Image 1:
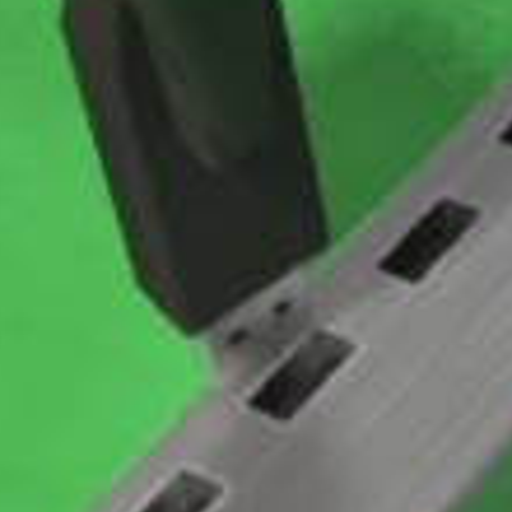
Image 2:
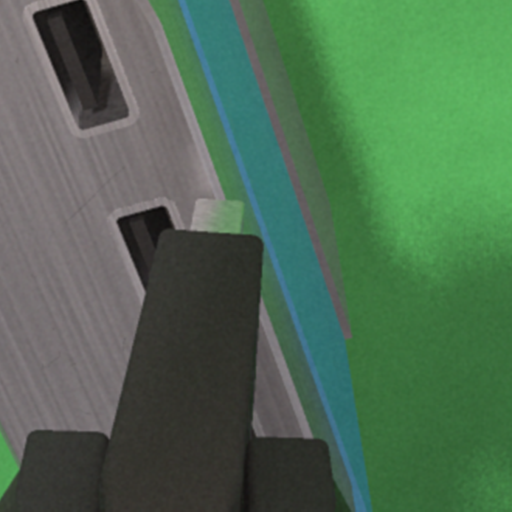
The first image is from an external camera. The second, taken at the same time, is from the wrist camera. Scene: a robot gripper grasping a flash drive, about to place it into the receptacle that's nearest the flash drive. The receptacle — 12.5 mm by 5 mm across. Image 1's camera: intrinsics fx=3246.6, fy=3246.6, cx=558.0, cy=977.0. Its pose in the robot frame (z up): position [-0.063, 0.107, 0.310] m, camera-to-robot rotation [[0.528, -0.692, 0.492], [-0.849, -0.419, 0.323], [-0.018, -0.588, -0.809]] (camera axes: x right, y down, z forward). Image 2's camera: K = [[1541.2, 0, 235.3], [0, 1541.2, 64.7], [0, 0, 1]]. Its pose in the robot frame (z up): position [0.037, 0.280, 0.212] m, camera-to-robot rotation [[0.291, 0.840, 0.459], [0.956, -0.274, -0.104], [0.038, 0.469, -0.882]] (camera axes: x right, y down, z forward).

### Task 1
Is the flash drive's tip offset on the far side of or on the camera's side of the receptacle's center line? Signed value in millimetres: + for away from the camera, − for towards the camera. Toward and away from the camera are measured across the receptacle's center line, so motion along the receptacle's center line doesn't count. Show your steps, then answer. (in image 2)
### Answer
Image 2: tip at x=217, y=257, receptacle at x=161, y=263
Image 1: tip at x=254, y=344, receptacle at x=302, y=375
Let g be the gap along the axis, d the offset away from image 2's camera, and s the offset to the right in image 2
s ≈ 5.3 mm
In image 2 it looks -0.6 mm out along the axis: 0.58 g + 0.82 d - 0.03 s = -0.6
In image 1 it looks -4.2 mm across the axis (right is positive): 0.83 d - 0.56 s = -4.2
Solving: g = 1.3 mm, d = -1.5 mm
Final answer: -1.5

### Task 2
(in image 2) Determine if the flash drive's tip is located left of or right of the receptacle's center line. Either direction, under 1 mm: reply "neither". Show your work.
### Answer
Tip at x=217, y=257, receptacle at x=161, y=263
Gap along the axis ≈ 1.2 mm
Pushed straight in, it lands at x=217, y=249
Its miss has a component of 56.1 px right
Scale that way ≈ 10.53 px/mm
Offset = 56.1 / 10.53 = 5.3 mm
Final answer: right

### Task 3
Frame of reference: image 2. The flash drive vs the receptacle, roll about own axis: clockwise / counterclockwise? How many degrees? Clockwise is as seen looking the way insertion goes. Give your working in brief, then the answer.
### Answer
Across its tip, its midline runs from x=193, y=255 to x=241, y=258
Matched to the receptacle, that would run from x=194, y=262 to x=240, y=251
So it's rolled about 20° clockwise
Final answer: 20° clockwise

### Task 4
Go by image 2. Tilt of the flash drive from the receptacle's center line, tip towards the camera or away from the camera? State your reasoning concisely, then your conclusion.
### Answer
If it were straight, the flash drive would be seen about 35° from end-on
It's seen about 26° from end-on
Its back end leans 35 - 26 = 9° towards the camera, so its tip points away from the camera
Final answer: away
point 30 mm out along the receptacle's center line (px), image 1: x=274, y=126
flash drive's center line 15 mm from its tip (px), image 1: x=229, y=245
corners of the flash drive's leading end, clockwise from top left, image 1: x=191, y=364, x=290, y=297, x=317, y=324, x=218, y=392
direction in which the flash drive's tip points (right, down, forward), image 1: [0.07, 0.44, 0.90]
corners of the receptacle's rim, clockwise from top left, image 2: x=114, y=218, x=166, y=203, x=206, y=307, x=156, y=320
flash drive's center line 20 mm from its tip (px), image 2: x=200, y=365
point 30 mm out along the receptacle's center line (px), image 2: x=159, y=487
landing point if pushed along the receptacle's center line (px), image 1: x=256, y=353

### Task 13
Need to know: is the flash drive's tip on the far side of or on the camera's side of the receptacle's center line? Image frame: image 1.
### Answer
far side
